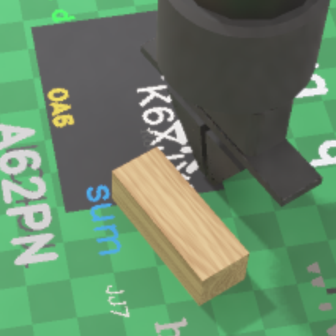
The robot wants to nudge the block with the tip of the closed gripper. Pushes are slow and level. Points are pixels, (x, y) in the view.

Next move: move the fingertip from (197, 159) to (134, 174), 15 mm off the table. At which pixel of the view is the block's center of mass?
(177, 224)

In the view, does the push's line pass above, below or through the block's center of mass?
Above it

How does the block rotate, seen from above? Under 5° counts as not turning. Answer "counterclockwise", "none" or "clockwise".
counterclockwise
